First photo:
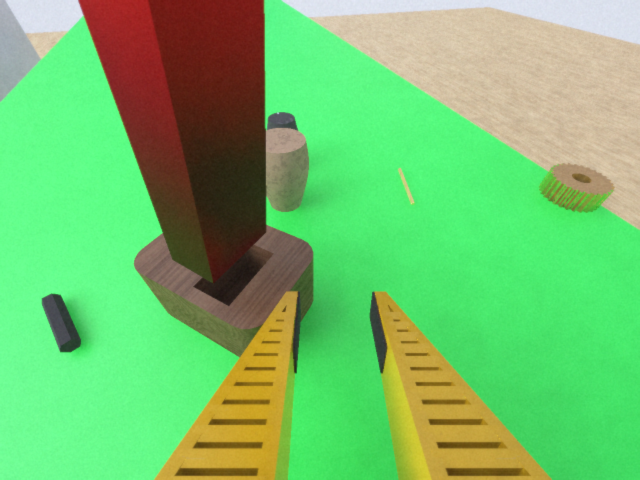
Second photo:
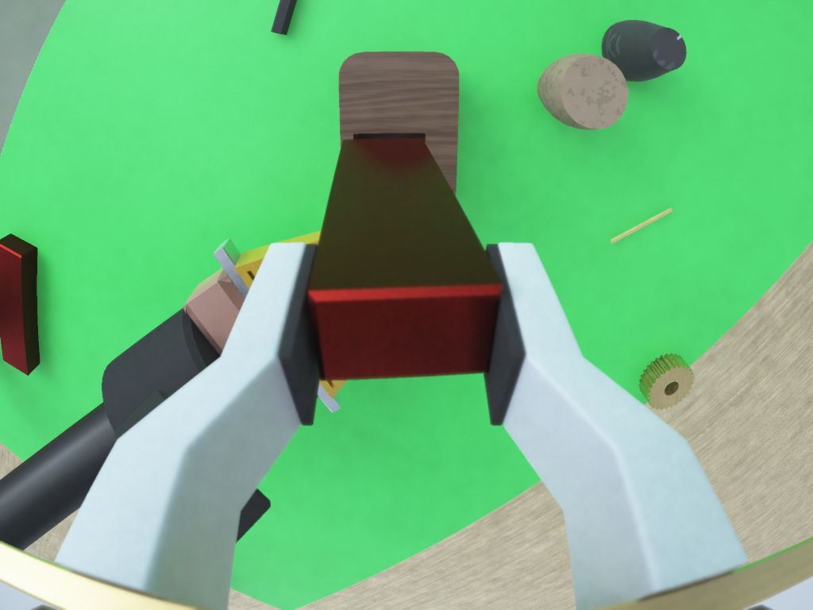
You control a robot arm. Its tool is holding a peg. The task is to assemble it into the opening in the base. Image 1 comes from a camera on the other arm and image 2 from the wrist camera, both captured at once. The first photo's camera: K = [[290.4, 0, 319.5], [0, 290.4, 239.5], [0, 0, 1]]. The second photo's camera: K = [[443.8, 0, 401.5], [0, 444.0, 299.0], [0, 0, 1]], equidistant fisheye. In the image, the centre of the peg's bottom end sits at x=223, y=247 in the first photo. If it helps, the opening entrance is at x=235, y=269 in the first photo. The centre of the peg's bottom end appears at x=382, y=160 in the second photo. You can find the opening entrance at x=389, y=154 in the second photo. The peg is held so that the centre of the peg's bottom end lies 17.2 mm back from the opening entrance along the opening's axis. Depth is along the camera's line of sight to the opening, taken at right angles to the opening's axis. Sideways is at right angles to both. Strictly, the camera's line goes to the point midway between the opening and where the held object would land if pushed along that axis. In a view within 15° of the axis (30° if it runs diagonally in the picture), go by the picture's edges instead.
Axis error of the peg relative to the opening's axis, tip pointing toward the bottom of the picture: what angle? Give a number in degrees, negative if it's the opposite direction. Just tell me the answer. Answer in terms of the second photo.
-5
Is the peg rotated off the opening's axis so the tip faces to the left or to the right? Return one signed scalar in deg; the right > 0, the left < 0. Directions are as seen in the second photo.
-4
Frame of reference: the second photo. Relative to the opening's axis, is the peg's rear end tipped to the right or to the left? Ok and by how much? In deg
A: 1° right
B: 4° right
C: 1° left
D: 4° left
B
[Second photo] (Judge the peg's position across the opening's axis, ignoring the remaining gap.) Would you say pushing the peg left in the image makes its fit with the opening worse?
Yes
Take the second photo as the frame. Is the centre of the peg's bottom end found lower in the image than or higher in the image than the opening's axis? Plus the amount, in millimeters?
0.1 mm higher
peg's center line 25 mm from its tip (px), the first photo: x=214, y=197
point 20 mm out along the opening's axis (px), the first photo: x=225, y=238
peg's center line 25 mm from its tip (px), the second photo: x=385, y=177
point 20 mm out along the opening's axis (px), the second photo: x=388, y=162
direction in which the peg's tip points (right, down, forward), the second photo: [-0.07, -0.53, 0.84]
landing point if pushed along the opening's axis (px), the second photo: x=384, y=154
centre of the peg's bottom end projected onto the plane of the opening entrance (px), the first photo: x=232, y=272
